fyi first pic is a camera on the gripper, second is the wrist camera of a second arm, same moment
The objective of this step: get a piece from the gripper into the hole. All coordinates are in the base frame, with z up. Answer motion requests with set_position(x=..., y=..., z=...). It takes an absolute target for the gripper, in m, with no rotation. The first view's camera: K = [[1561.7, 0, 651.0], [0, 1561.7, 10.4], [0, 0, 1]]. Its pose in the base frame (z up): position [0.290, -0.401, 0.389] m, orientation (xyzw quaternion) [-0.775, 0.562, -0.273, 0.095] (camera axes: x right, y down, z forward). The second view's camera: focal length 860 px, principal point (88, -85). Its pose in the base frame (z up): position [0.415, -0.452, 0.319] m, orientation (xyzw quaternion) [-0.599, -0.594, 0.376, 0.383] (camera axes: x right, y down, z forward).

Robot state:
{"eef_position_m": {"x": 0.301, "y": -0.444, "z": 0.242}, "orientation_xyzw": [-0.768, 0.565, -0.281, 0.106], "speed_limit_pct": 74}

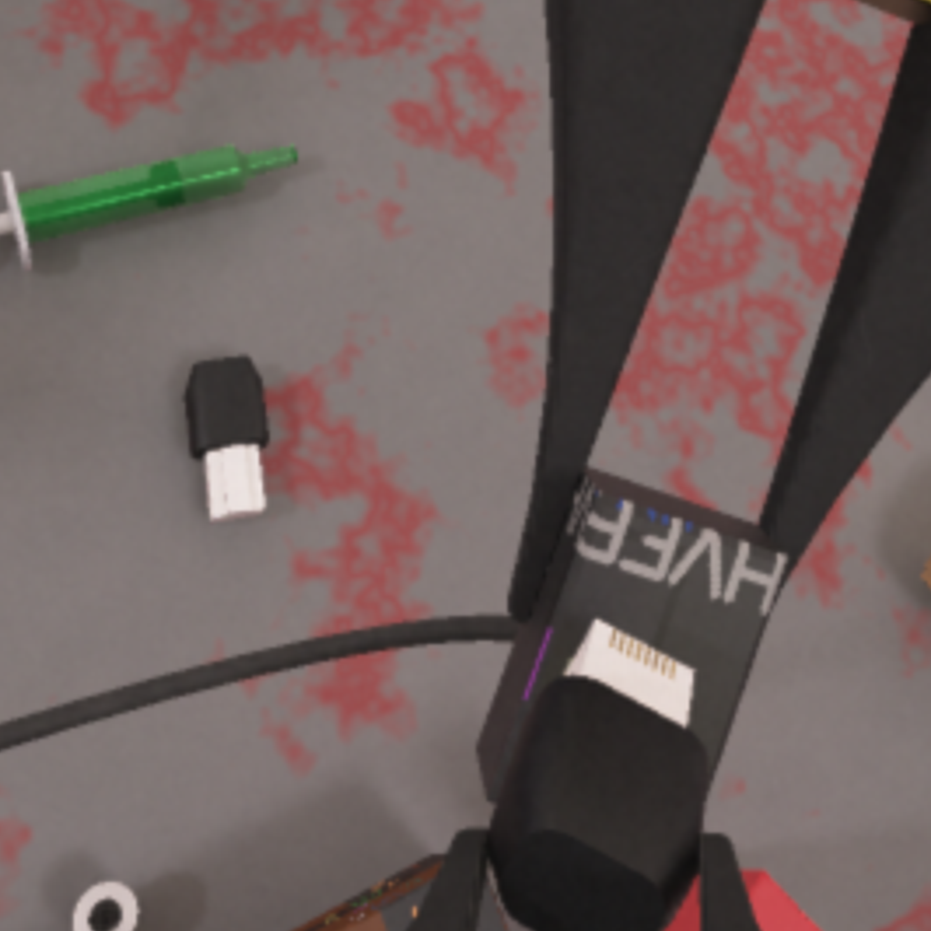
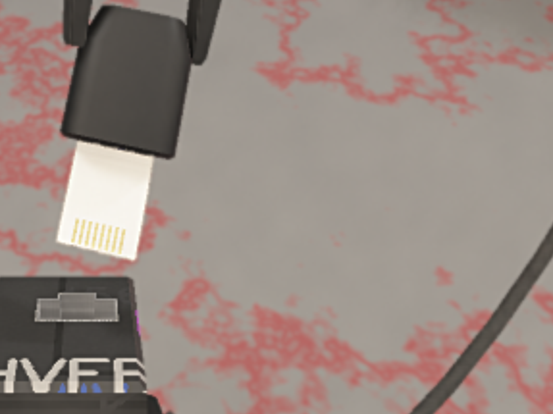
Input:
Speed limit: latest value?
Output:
74%

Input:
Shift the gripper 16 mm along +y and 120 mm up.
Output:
set_position(x=0.301, y=-0.428, z=0.362)
